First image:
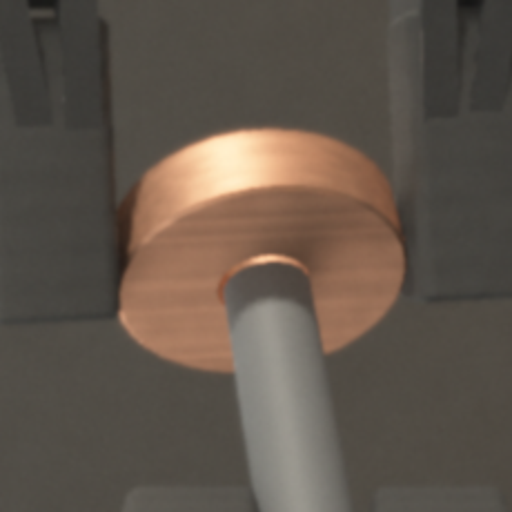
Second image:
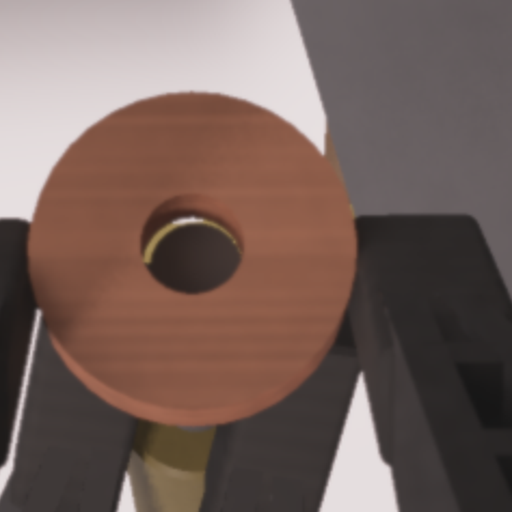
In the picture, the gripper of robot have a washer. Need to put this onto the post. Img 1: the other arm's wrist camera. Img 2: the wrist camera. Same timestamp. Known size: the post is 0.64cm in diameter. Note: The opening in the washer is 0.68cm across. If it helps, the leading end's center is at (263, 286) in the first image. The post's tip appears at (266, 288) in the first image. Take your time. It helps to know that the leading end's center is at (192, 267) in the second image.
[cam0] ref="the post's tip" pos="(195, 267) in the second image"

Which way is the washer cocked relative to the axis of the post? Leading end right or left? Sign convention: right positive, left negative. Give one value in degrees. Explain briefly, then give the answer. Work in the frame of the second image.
Leading end at (192, 267)
10 mm back along its center line: (191, 221)
If it were straight, that would be at (192, 221)
The difference has a component of 0.9 px left
At about 15.99 px/mm, that's 0.9 / 15.99 = 0.1 mm
Its rear end leans asin(0.1 / 10) = 1° that way, so its leading end points right
Final answer: 1
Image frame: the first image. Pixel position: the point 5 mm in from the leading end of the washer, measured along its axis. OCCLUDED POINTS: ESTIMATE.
(254, 233)
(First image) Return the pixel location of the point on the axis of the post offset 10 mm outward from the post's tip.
(249, 185)
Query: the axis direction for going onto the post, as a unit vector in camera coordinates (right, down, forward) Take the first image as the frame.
[0.15, 0.75, -0.65]
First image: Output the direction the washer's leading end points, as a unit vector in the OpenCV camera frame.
[0.16, 0.75, -0.65]
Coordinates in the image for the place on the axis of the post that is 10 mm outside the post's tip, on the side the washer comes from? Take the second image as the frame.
(195, 222)
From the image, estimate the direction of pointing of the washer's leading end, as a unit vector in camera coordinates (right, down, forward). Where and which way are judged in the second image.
[0.01, 0.46, 0.89]
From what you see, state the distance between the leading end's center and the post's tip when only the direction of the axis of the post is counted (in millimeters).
0.2 mm
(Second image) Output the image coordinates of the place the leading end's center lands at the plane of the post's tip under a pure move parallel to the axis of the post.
(192, 267)
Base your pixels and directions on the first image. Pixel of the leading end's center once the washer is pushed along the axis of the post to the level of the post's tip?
(264, 288)
